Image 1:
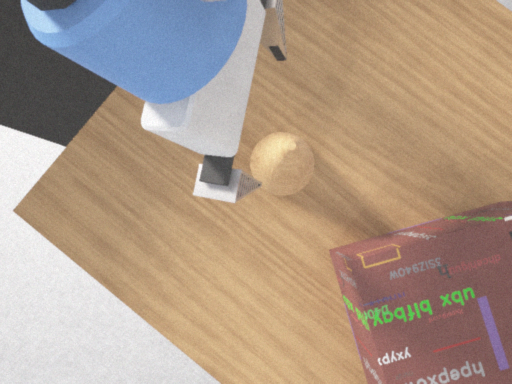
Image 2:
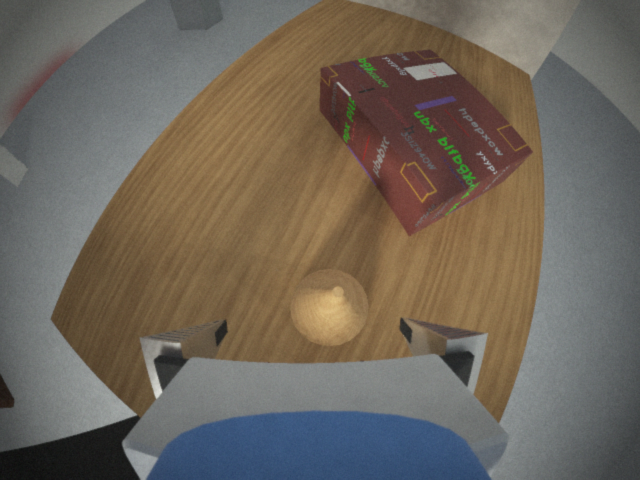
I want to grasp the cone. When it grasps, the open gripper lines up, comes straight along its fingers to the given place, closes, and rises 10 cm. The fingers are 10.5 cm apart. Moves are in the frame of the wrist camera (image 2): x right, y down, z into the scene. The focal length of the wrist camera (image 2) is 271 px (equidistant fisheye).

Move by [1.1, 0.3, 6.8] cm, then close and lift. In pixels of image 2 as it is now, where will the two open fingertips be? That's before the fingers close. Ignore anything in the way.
[265, 305] and [388, 303]

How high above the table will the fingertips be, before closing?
3.3 cm

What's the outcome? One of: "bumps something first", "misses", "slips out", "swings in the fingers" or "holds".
holds
